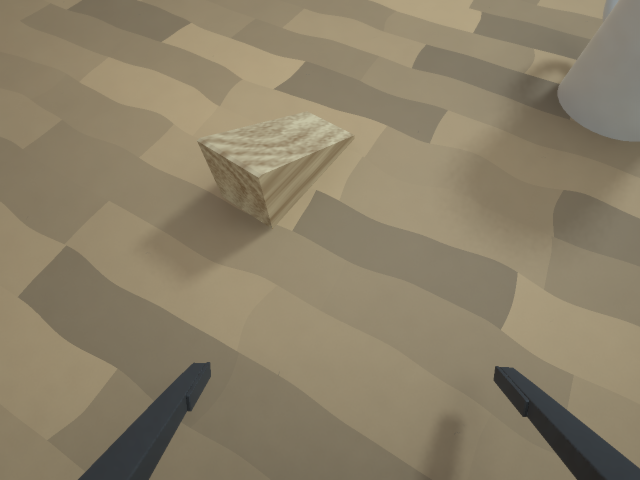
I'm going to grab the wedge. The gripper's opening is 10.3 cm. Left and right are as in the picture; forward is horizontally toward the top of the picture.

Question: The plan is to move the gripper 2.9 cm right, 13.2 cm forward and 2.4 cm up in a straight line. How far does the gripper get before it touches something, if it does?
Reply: About 7.2 cm
